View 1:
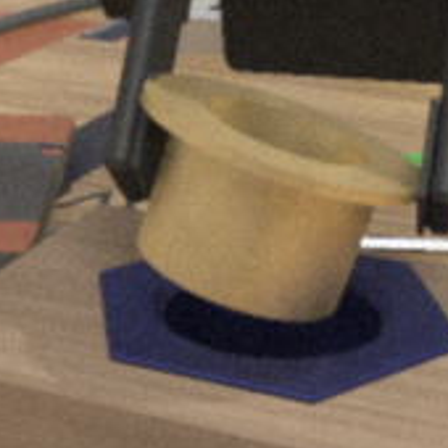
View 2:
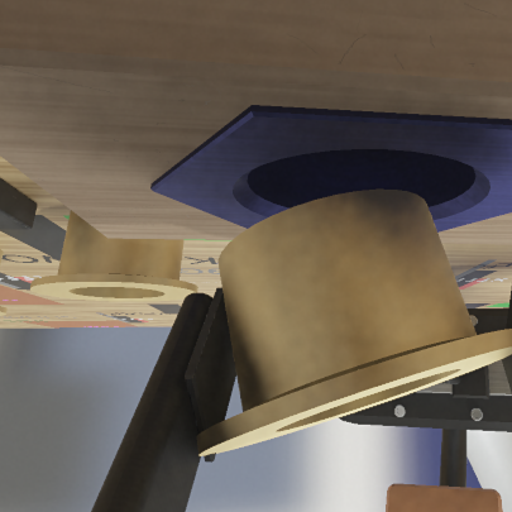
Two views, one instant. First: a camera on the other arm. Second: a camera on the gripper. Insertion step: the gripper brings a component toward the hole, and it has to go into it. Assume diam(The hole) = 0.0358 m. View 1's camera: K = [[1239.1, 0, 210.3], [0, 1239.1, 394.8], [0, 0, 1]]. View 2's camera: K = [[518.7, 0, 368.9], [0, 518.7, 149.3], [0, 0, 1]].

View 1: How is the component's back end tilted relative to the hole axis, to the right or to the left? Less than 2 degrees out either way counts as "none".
right
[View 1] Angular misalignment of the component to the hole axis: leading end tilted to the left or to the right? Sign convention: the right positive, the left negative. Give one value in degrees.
-16
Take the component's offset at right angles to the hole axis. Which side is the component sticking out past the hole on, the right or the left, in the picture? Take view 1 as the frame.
left
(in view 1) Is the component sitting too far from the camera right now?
No
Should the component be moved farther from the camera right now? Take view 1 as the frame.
Yes
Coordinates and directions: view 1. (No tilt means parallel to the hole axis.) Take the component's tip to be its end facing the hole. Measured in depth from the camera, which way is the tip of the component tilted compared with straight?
Toward the camera
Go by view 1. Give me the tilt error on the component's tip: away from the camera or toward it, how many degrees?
Toward the camera, 3°
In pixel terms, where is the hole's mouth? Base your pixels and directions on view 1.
(273, 303)
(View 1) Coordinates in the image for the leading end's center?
(237, 269)
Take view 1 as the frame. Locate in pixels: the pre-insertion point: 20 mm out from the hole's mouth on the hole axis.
(279, 186)
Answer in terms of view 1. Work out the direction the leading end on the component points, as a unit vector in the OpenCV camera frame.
[-0.31, 0.85, 0.43]
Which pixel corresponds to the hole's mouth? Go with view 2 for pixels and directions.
(362, 197)
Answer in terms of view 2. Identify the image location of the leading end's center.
(327, 240)
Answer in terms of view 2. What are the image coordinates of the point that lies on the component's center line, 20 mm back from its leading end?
(363, 372)
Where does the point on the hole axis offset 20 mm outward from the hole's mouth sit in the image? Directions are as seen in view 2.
(364, 331)
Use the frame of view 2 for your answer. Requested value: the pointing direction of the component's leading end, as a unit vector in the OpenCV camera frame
[-0.29, -0.84, 0.46]
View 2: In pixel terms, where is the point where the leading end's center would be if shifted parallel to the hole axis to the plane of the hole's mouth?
(327, 202)
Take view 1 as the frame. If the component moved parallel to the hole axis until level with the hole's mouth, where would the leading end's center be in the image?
(236, 305)
